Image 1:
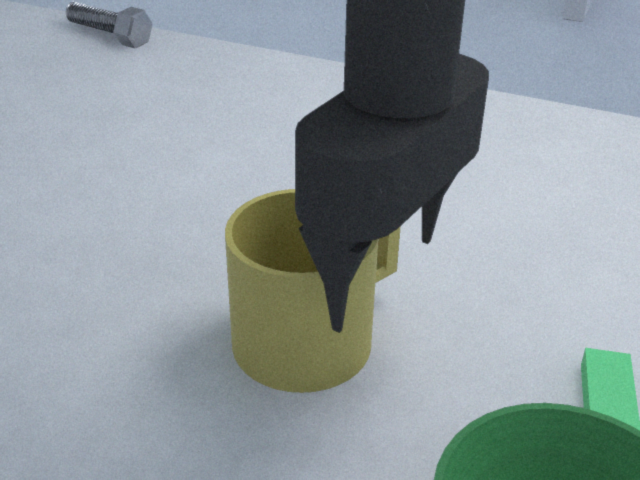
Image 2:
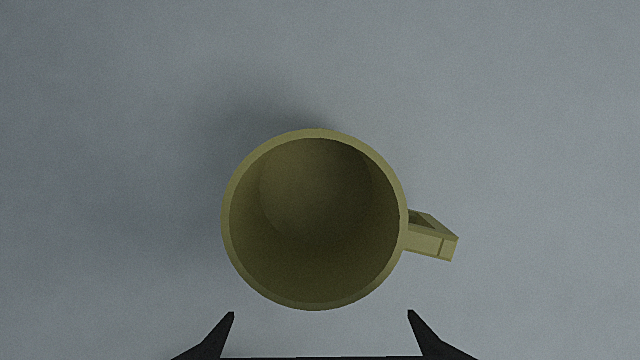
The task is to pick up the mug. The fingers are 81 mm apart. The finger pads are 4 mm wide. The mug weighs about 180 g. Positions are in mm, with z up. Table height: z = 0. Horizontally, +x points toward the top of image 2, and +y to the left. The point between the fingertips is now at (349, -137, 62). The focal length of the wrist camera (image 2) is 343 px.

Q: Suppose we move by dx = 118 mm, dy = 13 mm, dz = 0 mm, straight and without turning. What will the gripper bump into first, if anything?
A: The mug

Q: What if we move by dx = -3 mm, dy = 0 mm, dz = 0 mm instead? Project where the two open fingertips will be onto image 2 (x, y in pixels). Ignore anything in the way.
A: (234, 320) and (407, 318)

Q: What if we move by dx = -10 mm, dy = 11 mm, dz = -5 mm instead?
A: (215, 328) and (381, 326)

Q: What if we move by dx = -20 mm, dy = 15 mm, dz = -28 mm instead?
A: (220, 321) and (365, 319)

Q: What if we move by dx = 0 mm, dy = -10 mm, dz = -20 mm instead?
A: (263, 293) and (417, 291)
